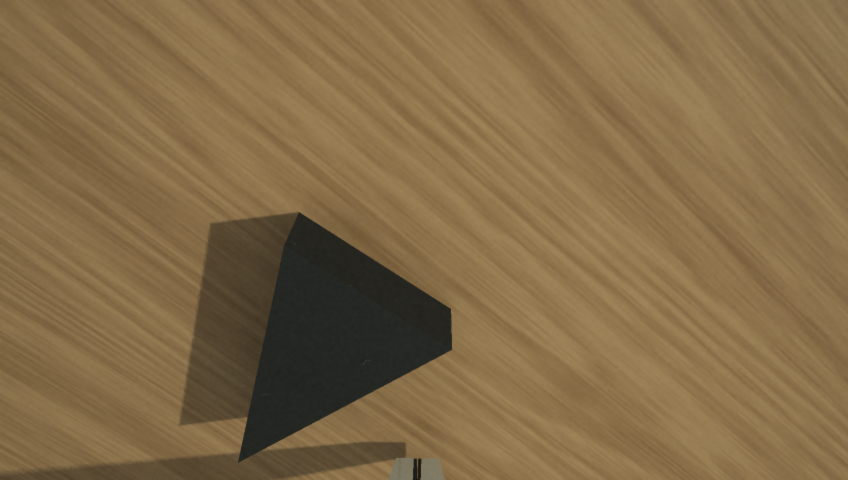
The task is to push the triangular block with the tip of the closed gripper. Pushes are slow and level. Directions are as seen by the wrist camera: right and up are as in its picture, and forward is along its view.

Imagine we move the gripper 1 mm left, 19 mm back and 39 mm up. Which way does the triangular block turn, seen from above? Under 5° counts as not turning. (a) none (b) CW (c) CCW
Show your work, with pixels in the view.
The push goes from (417, 466) to (413, 291).
In the view, it goes mostly up.
The center of mass is at (328, 337).
The push's line passes right of the center of mass.
Pushing up, right of the center of mass, turns it counterclockwise.
Answer: c
